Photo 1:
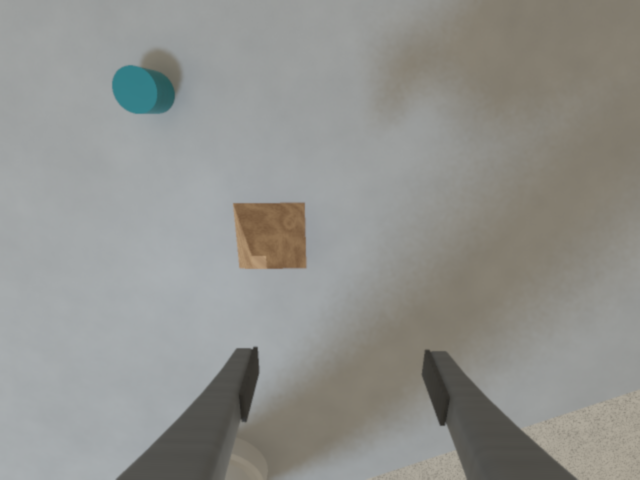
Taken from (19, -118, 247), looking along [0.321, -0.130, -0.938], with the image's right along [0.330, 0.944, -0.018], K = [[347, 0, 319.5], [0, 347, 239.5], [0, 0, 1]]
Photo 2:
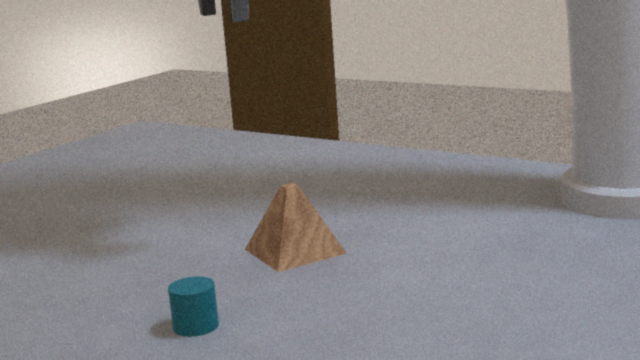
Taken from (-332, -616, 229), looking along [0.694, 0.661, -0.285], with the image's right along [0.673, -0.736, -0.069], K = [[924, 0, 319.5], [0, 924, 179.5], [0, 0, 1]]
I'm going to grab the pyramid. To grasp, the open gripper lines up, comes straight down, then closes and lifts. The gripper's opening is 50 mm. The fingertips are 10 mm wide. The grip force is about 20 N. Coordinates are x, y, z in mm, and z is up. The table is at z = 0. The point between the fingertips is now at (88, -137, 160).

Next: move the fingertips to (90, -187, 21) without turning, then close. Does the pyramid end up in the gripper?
Yes.

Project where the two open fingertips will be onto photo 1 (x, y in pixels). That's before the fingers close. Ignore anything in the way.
(231, 248) and (302, 248)
